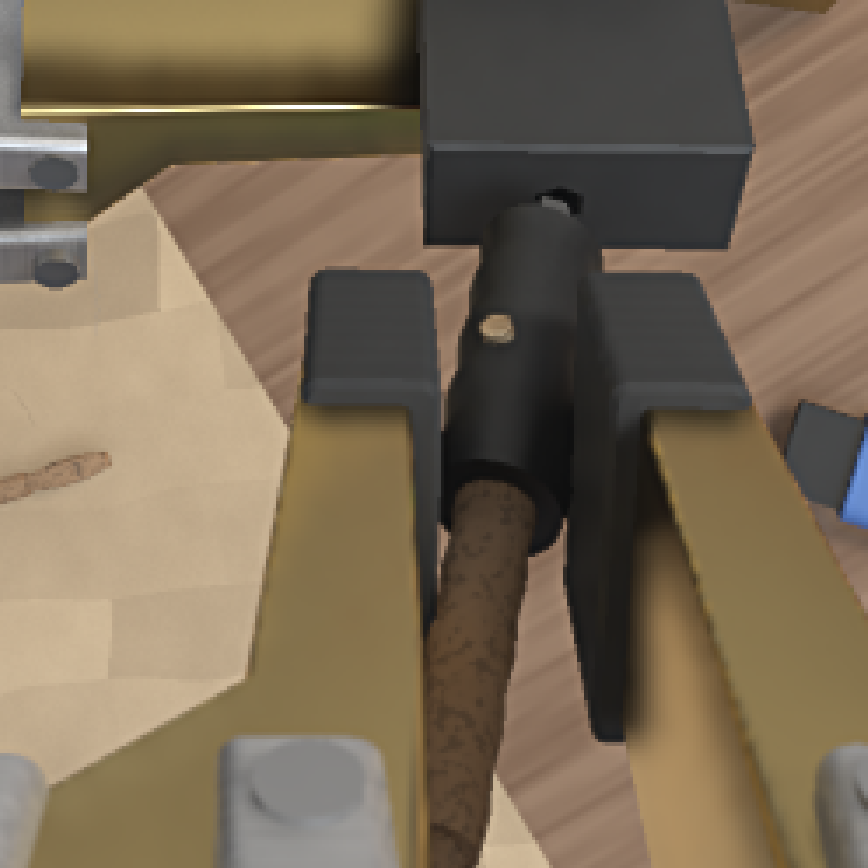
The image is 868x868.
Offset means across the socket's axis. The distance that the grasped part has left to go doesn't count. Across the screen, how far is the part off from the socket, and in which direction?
0.8 mm to the left

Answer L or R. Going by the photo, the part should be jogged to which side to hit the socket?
R

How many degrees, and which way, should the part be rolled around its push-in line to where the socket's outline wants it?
21° clockwise.

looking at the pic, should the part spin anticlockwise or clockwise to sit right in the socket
clockwise

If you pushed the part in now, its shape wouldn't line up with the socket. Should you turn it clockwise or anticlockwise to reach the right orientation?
Turn it clockwise.

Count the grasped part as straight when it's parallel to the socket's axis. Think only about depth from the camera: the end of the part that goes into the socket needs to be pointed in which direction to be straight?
Toward the camera

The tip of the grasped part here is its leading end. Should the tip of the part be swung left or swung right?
It should be swung left.

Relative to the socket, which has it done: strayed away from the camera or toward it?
toward
